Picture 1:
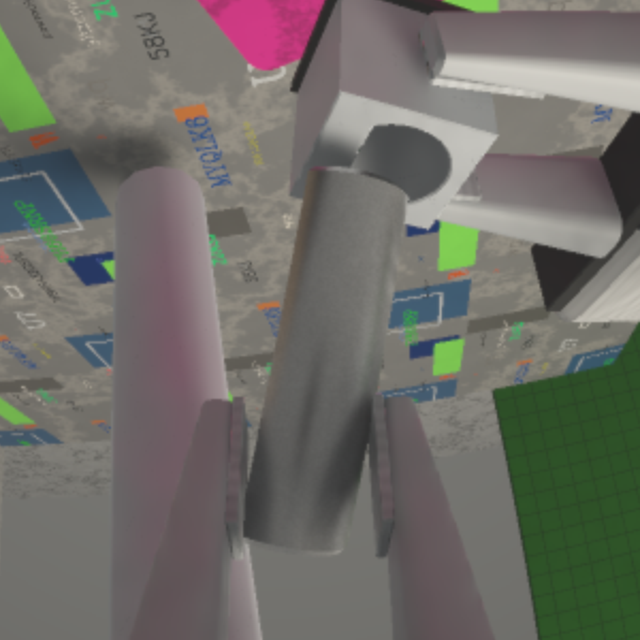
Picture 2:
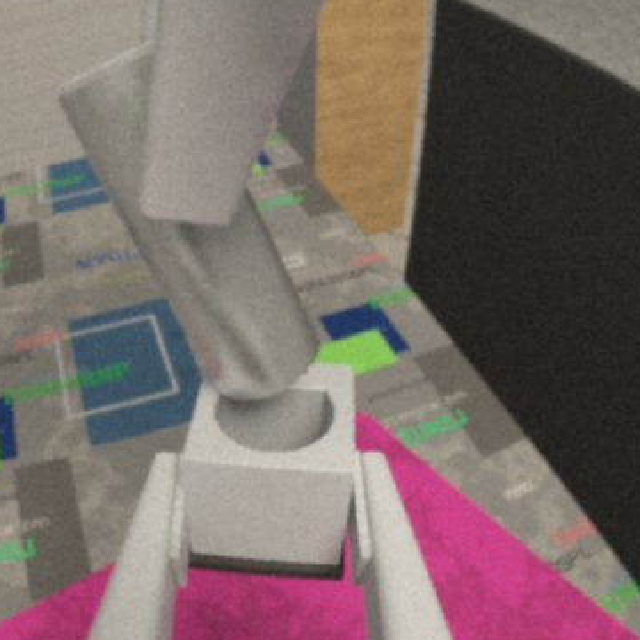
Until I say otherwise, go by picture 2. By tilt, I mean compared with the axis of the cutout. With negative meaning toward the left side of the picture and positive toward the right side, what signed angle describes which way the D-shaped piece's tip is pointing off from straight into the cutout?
+24°

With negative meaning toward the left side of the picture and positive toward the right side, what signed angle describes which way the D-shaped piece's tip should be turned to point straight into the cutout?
-24°

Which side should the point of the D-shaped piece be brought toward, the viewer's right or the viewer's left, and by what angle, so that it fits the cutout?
The viewer's left, 24°

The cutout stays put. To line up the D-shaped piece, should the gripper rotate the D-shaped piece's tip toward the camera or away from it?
Rotate the tip 2° away from the camera.

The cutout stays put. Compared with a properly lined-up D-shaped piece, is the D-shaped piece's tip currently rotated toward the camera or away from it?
The tip is rotated 2° toward the camera.

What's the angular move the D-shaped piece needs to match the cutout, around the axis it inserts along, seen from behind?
22 degrees clockwise

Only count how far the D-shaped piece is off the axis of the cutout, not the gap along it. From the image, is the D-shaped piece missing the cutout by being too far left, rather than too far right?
Yes

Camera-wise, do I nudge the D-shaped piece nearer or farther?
nearer
